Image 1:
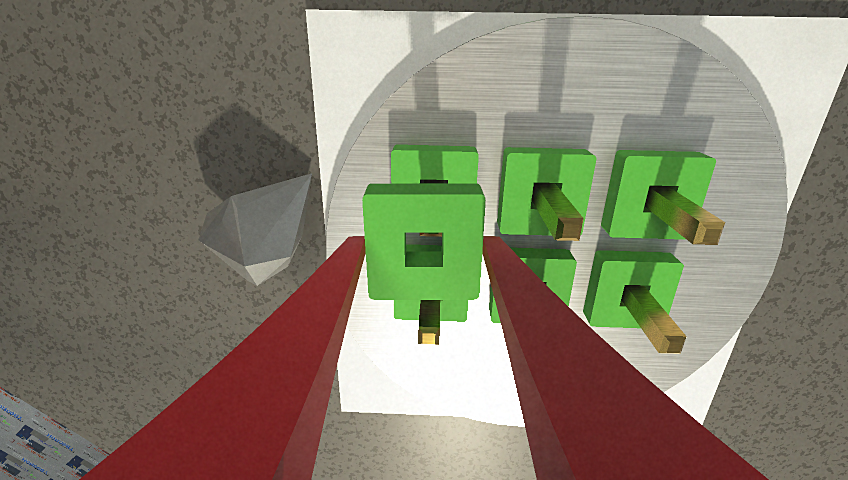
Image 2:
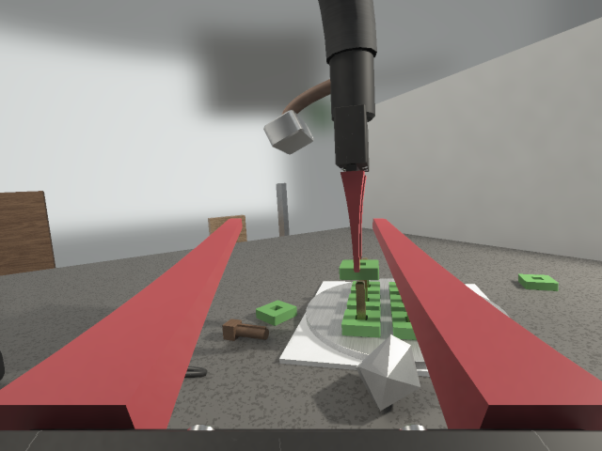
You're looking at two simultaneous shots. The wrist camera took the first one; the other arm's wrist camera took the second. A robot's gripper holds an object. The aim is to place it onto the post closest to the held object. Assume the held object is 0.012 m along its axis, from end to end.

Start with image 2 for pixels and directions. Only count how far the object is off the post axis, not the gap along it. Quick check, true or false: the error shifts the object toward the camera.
True
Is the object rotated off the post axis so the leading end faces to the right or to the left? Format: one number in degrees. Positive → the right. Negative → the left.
-0.2
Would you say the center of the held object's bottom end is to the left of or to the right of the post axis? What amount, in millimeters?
0.1 mm left
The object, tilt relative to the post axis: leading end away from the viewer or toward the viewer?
Toward
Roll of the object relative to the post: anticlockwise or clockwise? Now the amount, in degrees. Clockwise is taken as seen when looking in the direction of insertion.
0.9° anticlockwise
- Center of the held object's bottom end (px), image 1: [423, 235]
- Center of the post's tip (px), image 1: [431, 227]
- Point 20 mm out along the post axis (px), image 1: [430, 250]
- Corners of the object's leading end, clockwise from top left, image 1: [366, 183], [481, 183], [475, 282], [372, 282]
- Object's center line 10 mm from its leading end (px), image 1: [423, 247]
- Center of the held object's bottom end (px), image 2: [359, 275]
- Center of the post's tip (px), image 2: [360, 281]
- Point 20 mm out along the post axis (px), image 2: [359, 263]
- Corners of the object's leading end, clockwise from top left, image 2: [343, 270], [378, 270], [379, 280], [339, 279]
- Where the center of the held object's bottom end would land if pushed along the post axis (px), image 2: [360, 281]
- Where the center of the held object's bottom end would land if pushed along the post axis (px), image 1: [424, 227]
